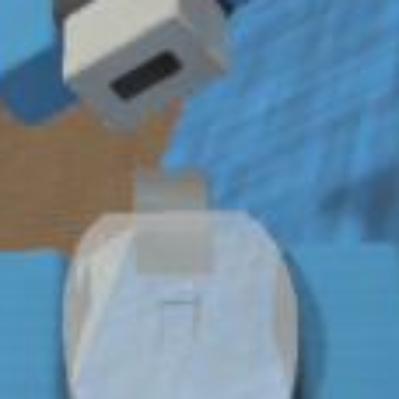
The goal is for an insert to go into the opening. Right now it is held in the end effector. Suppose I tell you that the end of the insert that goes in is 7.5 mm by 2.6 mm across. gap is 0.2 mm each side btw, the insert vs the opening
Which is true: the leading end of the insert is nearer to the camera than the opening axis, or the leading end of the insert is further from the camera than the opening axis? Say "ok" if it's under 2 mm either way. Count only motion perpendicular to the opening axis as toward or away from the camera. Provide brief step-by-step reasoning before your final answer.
Tip at [171, 177], opening at [145, 76]
Gap along the axis ≈ 11.9 mm
Pushed straight in, it lands at [167, 101]
Its miss has a component of 25.8 px further from the camera
Scale that way ≈ 7.27 px/mm
Offset = 25.8 / 7.27 = 3.5 mm
=> Further
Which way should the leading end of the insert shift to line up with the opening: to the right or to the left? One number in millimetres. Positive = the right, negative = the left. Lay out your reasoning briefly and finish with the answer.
Tip at [171, 177], opening at [145, 76]
Gap along the axis ≈ 11.9 mm
Pushed straight in, it lands at [167, 101]
Its miss has a component of 21.0 px to the right
Scale that way ≈ 9.42 px/mm
Offset = 21.0 / 9.42 = 2.2 mm
=> -2.2
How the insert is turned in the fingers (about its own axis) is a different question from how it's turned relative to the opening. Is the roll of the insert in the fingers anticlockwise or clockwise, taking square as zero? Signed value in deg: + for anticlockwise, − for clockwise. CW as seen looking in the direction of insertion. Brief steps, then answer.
Across its tip, its midline runs from [133, 177] to [208, 176]
Square in the fingers, that would run from [133, 177] to [208, 176]
So it's rolled about 0°
=> 0
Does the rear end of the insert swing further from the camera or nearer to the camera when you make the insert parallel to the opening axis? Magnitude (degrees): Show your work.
Tip at [171, 177]
20 mm back along its center line: [177, 327]
If it were straight, that would be at [177, 327]
The difference has a component of 0.0 px further from the camera
At about 7.18 px/mm, that's 0.0 / 7.18 = 0.0 mm
Its rear end leans asin(0.0 / 20) = 0° that way
=> 0 degrees
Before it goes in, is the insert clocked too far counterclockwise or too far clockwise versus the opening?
clockwise
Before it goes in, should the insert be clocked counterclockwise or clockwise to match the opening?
counterclockwise
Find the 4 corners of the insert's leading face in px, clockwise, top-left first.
[133, 168], [208, 166], [208, 185], [134, 187]
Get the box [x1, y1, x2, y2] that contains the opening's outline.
[107, 49, 184, 101]
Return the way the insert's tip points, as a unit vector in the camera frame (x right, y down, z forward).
[0.02, -0.70, 0.71]
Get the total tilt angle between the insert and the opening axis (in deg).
0
